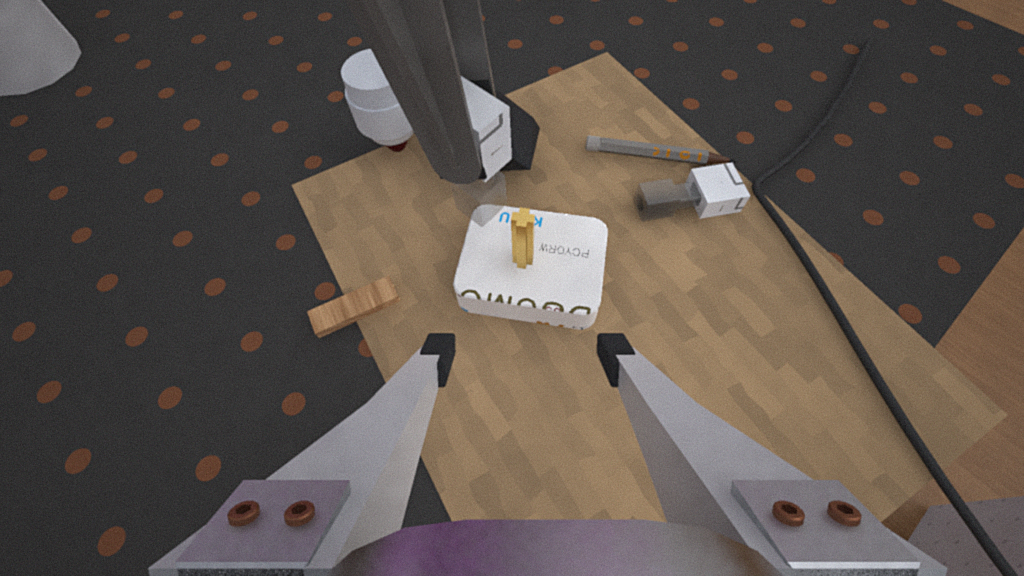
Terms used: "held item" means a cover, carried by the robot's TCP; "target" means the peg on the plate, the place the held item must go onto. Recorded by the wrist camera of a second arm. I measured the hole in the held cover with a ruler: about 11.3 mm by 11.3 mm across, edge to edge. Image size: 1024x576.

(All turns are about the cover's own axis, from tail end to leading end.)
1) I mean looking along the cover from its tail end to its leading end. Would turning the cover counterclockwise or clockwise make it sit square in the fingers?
counterclockwise
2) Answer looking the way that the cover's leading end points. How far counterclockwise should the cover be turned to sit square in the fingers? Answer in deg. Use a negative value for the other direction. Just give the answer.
31.6
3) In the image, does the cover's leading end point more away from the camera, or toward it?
away
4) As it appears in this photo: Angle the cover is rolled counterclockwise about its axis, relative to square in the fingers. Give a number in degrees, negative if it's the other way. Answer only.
-31.6
